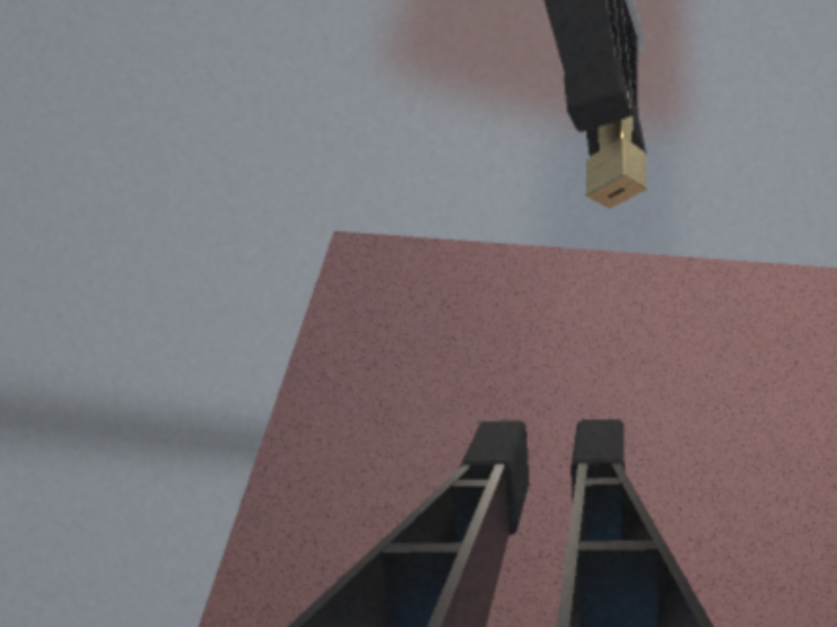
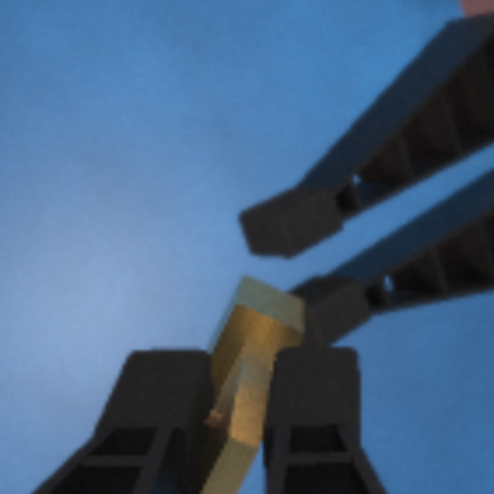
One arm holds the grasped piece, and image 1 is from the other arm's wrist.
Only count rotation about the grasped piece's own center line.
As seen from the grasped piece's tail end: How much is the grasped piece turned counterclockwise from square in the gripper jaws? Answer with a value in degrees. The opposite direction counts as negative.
-27
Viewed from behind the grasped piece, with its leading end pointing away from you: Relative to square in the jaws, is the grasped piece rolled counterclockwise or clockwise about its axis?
Clockwise
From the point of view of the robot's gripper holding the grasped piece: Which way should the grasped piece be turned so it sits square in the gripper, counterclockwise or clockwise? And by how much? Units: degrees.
Counterclockwise, 27°
